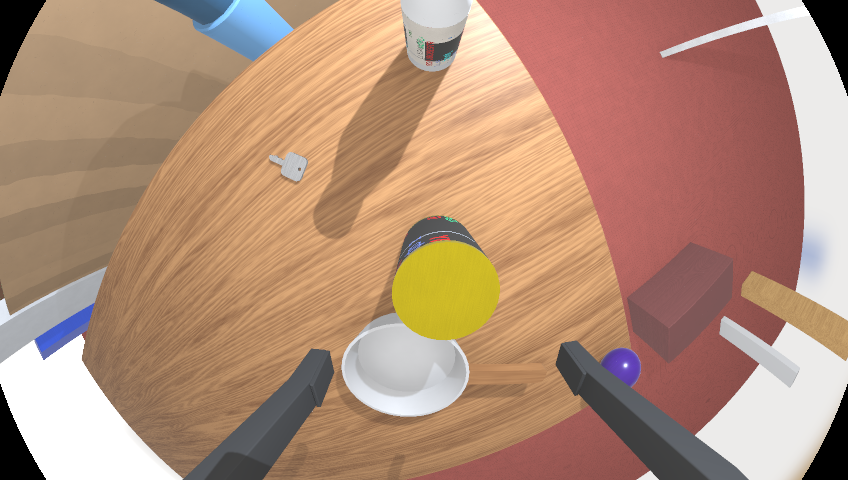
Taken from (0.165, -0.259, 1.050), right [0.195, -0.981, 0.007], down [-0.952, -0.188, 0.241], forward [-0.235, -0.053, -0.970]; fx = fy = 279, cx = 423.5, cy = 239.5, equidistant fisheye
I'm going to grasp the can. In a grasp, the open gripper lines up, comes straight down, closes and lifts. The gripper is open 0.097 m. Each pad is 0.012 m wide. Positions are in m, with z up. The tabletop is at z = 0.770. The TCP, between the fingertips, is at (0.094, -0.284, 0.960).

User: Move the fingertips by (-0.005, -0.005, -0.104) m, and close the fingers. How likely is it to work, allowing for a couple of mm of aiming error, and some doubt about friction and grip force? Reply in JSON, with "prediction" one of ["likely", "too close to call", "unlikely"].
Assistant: {"prediction": "likely"}

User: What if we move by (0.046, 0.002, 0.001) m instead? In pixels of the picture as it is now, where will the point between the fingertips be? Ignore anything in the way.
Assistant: (475, 258)

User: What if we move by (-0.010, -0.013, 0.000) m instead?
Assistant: (471, 384)
